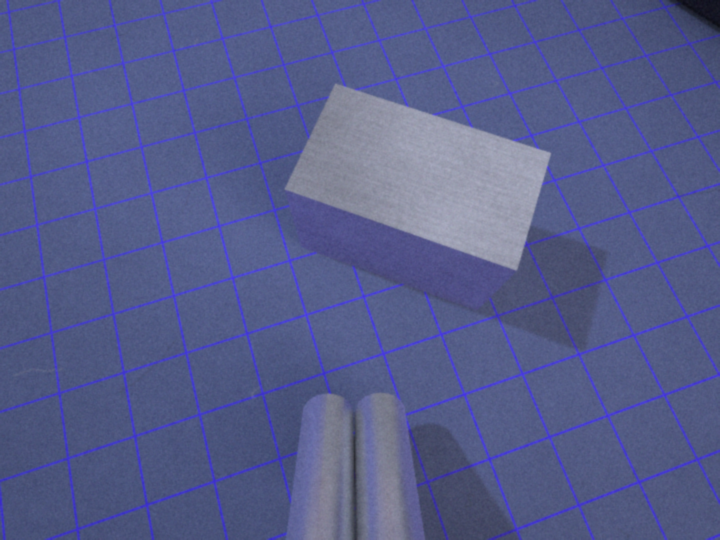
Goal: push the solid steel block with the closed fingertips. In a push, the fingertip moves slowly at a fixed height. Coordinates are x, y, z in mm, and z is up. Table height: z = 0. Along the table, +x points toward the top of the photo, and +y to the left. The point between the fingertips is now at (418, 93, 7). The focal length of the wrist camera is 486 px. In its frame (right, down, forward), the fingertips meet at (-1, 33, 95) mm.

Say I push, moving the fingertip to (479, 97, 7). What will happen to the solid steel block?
It slides, and turns clockwise by about 50° (seen from above).

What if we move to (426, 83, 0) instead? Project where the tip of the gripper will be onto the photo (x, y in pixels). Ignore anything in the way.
(400, 397)

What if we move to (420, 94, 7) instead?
(347, 427)
